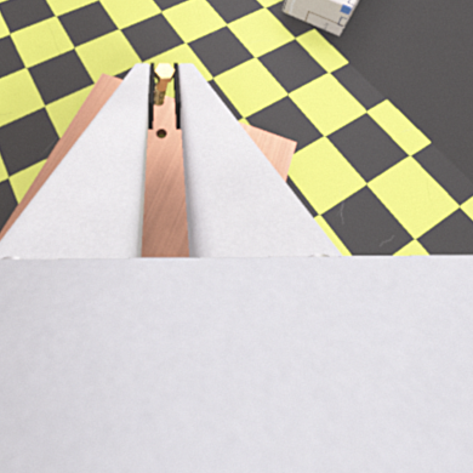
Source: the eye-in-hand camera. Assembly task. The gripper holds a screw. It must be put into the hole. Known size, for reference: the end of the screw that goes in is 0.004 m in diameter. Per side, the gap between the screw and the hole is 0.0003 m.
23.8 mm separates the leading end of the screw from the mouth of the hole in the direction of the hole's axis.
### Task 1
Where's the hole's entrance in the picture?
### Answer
(161, 133)

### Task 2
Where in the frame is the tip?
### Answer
(158, 101)

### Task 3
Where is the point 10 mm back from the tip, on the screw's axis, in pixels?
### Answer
(161, 86)

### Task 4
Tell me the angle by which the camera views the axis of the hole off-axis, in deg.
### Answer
29°

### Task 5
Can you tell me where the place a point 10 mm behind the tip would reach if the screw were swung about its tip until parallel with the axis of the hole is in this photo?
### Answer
(158, 86)

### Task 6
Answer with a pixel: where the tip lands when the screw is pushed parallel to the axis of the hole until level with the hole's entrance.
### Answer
(159, 133)

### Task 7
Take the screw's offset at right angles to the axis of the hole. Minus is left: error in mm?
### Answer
-0.8 mm

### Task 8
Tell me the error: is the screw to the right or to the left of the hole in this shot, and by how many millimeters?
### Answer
To the left, 0.8 millimeters
